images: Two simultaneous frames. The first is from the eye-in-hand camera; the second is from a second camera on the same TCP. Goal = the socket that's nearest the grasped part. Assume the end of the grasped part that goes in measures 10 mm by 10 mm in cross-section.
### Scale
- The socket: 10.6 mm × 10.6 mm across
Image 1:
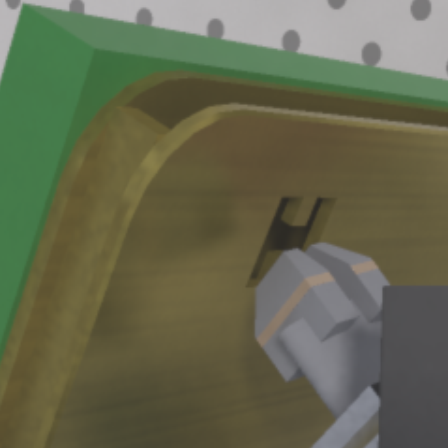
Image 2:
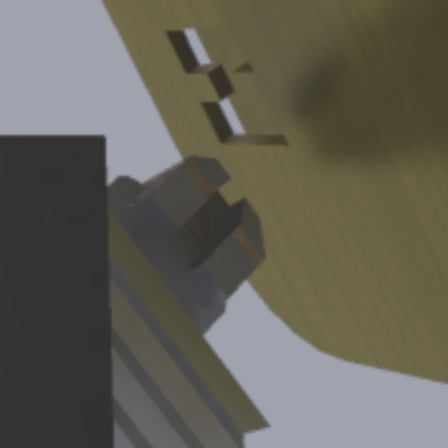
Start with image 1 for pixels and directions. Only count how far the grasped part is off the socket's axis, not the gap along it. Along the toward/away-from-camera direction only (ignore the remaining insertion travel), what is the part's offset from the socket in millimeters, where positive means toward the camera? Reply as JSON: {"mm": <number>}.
{"mm": 7.0}
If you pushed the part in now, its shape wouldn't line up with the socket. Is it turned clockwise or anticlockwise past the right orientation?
It's turned anticlockwise past it.
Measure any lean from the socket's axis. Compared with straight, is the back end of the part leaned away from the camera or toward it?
Away from the camera
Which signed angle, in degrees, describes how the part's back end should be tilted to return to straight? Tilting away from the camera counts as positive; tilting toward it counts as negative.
-7°
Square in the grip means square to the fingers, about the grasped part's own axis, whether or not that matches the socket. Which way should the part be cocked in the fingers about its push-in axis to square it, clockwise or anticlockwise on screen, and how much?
anticlockwise, 32°
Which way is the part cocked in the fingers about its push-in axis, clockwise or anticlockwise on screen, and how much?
clockwise, 32°
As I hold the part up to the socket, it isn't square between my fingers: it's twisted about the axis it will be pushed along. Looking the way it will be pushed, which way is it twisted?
Clockwise
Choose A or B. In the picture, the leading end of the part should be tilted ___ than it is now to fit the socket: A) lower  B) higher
A
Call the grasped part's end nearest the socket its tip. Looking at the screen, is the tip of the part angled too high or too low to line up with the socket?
Too high
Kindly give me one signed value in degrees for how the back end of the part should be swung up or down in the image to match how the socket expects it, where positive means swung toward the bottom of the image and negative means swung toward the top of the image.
-20°
